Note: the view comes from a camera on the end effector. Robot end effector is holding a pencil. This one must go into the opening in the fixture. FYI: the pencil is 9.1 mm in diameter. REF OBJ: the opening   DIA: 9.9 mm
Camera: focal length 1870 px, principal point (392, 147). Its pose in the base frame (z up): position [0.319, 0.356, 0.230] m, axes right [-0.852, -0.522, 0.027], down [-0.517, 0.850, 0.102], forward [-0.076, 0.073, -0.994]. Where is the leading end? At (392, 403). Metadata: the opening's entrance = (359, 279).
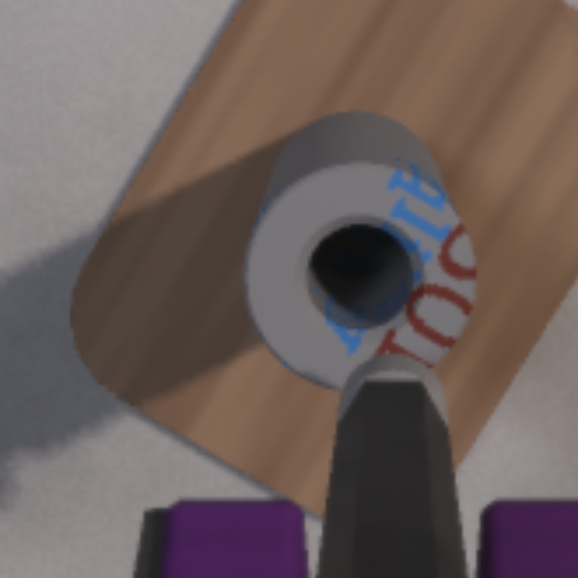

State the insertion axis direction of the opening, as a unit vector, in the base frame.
[0.00, 0.00, -1.00]

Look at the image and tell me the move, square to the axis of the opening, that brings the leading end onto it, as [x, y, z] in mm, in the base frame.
[7.0, -6.3, 0.0]

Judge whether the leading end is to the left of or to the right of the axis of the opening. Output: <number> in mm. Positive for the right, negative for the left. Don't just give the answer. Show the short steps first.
Leading end at (392, 403), opening at (359, 279)
Gap along the axis ≈ 10.9 mm
Pushed straight in, it lands at (389, 375)
Its miss has a component of 29.3 px to the right
Scale that way ≈ 10.88 px/mm
Offset = 29.3 / 10.88 = 2.7 mm
Final answer: +2.7

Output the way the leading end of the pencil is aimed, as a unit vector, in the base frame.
[-0.04, 0.01, -1.00]

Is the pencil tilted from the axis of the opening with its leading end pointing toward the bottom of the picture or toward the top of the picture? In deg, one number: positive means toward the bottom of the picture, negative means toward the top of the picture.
+2

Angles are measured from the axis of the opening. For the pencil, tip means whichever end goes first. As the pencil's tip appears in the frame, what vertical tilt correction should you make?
Tip tilted up

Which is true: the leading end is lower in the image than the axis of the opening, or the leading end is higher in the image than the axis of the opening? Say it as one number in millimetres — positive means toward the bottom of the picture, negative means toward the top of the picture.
+9.0

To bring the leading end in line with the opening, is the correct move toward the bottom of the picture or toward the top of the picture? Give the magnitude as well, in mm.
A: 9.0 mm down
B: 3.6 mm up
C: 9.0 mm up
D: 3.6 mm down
C

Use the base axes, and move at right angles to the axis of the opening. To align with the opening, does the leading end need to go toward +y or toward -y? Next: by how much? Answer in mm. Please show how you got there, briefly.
Move to the right ≈ -2.7 mm, along [-0.85, -0.52, 0.00]
Move toward the bottom of the picture ≈ -9.0 mm, along [-0.52, 0.85, 0.00]
y: -2.7 × -0.52 + -9.0 × 0.85 = -6.2 mm
Final answer: -y, 6.2 mm

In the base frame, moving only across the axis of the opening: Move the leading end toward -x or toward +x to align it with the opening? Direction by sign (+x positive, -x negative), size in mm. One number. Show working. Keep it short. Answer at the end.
Move to the right ≈ -2.7 mm, along [-0.85, -0.52, 0.00]
Move toward the bottom of the picture ≈ -9.0 mm, along [-0.52, 0.85, 0.00]
x: -2.7 × -0.85 + -9.0 × -0.52 = 7.0 mm
Final answer: +7.0

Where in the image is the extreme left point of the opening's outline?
(306, 279)

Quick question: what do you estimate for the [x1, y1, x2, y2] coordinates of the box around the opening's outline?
[306, 226, 413, 332]

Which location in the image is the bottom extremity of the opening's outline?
(360, 332)

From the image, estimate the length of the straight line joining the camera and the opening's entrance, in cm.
17.2 cm

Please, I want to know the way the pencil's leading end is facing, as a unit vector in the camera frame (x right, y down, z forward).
[0.00, -0.07, 1.00]
